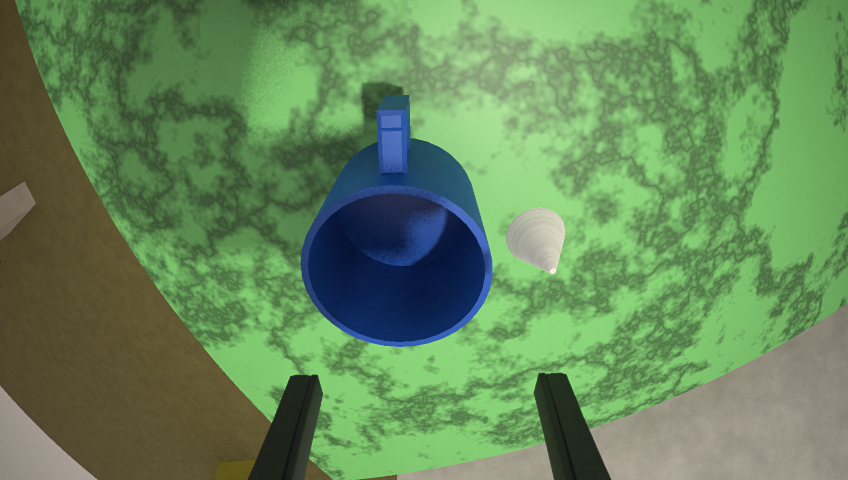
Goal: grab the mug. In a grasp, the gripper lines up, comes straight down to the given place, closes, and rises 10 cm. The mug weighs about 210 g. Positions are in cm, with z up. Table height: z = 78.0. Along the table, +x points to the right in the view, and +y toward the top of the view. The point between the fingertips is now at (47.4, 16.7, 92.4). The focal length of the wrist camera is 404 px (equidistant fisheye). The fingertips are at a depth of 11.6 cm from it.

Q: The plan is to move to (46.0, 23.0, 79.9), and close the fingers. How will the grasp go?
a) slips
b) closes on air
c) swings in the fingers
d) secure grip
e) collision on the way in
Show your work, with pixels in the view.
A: Open fingertips: (334, 101) and (464, 97)
Their height above the table: 1.9 cm
Way in: clear.
The fingers overlap it by 4.4 cm from their tips.
Width at the pads: 1.1 cm
Once gripped, the pads press on it head-on.
Weight: about 210 g
Center of mass: (400, 221), 6.3 cm horizontally from the middle of where it's gripped
The pads can hold that.
Answer: d

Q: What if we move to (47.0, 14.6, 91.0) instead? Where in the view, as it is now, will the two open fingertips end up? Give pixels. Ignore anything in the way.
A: (327, 391) and (507, 391)

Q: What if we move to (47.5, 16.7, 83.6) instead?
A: (360, 243) and (497, 242)

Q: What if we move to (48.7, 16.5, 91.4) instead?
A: (366, 367) and (565, 361)

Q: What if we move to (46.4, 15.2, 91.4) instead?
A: (307, 388) and (495, 390)

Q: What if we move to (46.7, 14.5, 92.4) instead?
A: (313, 423) and (504, 425)

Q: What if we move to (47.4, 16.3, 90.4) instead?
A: (333, 349) and (522, 348)

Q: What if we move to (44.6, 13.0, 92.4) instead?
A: (269, 440) and (441, 449)

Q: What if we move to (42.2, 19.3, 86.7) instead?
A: (222, 226) and (377, 223)
